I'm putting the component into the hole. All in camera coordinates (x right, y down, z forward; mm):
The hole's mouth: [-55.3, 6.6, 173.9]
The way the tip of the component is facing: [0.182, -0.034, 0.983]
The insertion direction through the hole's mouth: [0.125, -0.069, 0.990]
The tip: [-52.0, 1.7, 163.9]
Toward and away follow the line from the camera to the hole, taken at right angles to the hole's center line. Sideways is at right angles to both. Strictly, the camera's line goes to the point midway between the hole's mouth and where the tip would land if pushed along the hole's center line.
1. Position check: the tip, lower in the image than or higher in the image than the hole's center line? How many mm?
5 mm higher
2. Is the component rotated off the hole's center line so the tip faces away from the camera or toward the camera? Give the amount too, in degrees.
3° toward
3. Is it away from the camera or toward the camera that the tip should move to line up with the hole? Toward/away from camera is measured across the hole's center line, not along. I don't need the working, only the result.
Away
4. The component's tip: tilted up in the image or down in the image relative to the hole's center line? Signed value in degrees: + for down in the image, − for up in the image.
3
